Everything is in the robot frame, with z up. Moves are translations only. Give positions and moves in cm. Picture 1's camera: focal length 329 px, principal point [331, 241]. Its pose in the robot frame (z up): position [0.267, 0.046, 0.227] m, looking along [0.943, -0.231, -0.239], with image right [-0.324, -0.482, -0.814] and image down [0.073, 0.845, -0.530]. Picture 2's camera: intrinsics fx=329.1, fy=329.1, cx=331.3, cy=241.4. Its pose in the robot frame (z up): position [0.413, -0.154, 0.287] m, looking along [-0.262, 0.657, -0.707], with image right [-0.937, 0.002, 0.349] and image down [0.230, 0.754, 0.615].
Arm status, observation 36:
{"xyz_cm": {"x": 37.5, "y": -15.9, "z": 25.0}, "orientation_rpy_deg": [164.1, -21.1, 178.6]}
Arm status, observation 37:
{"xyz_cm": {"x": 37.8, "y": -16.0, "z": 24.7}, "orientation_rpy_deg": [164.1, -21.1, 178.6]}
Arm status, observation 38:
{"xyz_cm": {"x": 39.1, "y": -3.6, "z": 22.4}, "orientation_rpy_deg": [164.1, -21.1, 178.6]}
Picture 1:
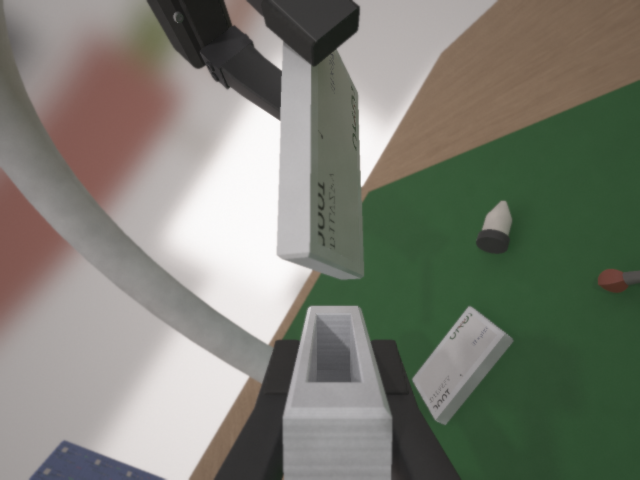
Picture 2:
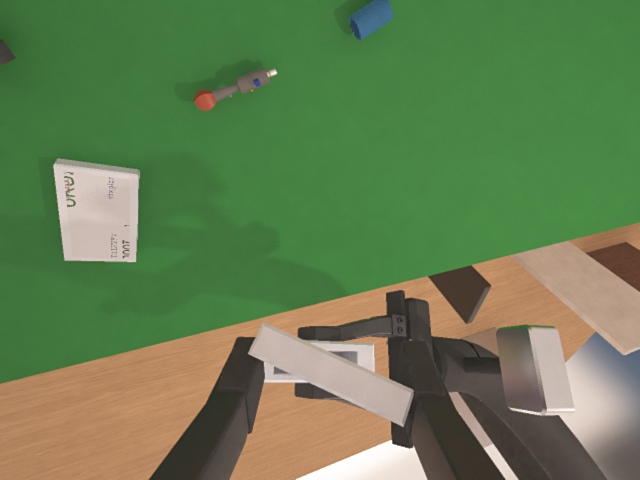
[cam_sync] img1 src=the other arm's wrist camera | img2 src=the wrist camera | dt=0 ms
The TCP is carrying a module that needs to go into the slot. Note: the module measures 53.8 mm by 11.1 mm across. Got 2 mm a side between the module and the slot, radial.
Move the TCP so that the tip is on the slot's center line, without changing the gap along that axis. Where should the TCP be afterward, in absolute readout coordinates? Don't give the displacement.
{"x": 38.9, "y": -3.6, "z": 22.3}

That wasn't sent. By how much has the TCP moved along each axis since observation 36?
{"x": 1.6, "y": 12.3, "z": -2.6}
